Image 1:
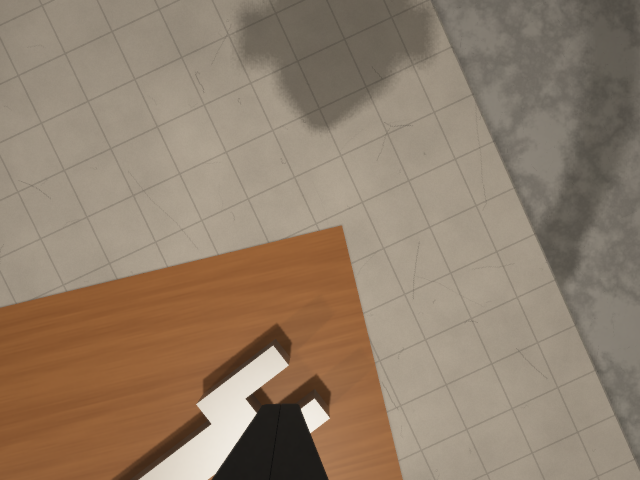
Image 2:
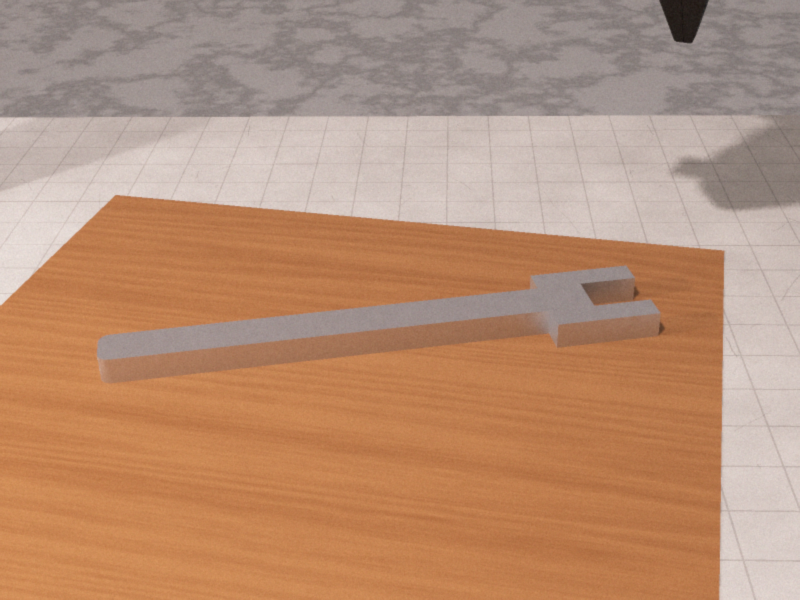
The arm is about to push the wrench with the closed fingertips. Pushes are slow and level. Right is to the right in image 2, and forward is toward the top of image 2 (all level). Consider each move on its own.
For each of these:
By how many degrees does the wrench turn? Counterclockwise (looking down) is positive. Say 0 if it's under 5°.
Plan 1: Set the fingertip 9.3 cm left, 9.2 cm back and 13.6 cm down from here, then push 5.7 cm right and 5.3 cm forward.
13
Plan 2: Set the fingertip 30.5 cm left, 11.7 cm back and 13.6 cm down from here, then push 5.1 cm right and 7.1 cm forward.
-16
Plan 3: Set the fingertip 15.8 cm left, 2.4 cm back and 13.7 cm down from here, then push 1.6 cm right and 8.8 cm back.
25
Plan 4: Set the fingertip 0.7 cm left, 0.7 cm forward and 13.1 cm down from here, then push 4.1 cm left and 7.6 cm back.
-17
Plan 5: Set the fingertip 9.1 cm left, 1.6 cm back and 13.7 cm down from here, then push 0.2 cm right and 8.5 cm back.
-26
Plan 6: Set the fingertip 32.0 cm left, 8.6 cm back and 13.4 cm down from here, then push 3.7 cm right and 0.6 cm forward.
0
